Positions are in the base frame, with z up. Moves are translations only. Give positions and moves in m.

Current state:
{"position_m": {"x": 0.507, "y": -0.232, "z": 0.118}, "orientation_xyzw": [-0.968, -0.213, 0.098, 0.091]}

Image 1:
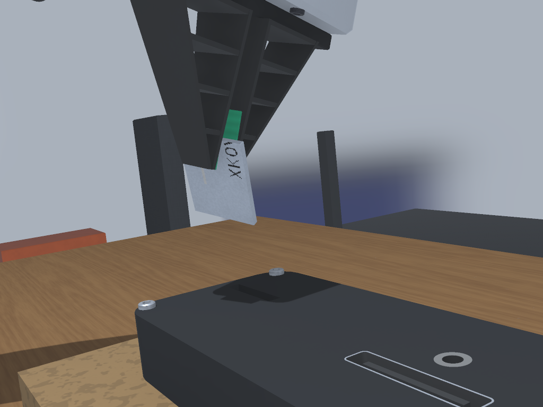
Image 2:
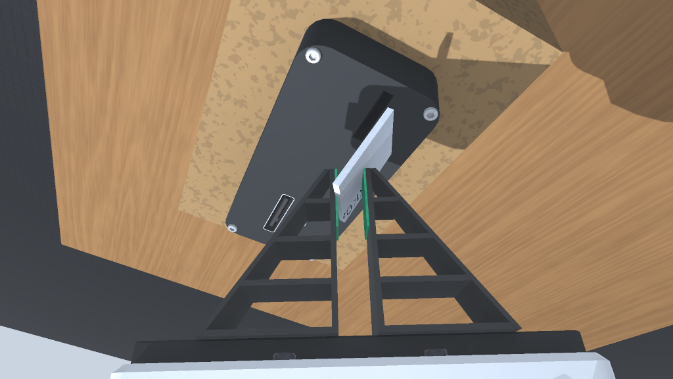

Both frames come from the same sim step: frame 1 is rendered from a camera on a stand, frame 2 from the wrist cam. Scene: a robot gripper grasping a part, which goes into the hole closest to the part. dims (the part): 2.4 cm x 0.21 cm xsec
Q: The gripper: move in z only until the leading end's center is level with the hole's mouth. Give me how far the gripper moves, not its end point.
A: {"x": 0.000, "y": 0.000, "z": -0.024}

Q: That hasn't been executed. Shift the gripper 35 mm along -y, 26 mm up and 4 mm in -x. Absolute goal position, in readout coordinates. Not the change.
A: {"x": 0.503, "y": -0.267, "z": 0.144}

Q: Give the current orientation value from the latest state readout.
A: [-0.968, -0.213, 0.098, 0.091]
